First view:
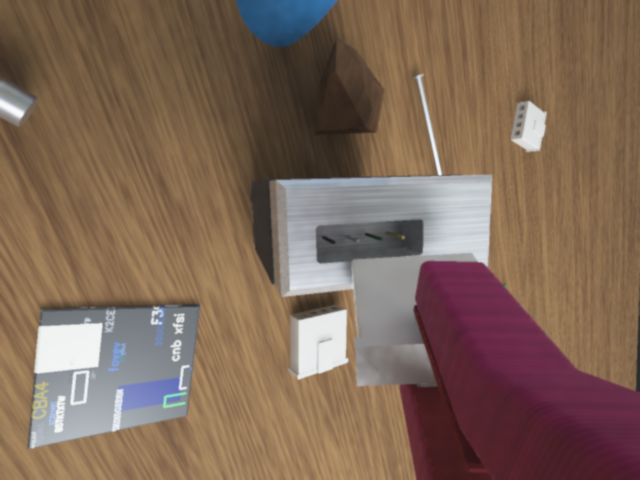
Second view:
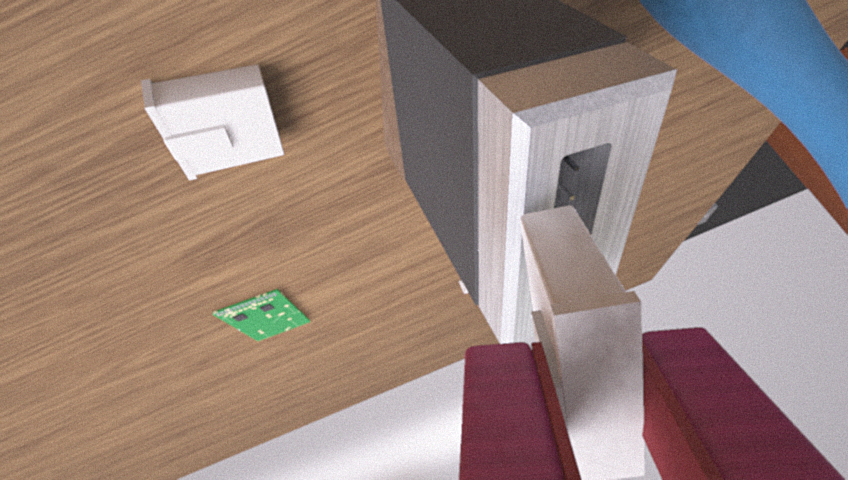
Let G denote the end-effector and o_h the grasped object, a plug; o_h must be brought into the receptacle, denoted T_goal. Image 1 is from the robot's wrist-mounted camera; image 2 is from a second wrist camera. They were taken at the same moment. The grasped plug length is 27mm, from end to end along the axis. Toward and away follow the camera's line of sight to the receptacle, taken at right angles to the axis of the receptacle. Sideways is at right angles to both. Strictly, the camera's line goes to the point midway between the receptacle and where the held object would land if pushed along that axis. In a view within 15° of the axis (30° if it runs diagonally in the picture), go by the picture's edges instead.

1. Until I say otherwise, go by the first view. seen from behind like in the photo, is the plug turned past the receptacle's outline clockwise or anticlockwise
anticlockwise
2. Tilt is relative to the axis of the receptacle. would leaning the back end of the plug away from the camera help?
yes
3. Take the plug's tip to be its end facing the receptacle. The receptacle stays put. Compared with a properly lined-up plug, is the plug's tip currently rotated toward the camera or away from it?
The tip is rotated 7° away from the camera.
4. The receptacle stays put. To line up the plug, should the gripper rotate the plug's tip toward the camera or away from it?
Rotate the tip 7° toward the camera.
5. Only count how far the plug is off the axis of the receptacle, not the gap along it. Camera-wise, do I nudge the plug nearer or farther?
nearer
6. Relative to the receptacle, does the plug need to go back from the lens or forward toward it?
Forward toward the lens, 9 mm.
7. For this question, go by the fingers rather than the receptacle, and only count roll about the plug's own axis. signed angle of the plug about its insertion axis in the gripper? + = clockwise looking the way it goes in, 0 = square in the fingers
-5°
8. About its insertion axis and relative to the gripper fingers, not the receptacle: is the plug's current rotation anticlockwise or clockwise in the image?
anticlockwise
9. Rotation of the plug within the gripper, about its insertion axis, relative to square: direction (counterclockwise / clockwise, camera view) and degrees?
counterclockwise, 5°
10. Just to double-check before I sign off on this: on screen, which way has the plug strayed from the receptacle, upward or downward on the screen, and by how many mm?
Downward, 3 mm
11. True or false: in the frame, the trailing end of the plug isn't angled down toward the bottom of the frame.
False
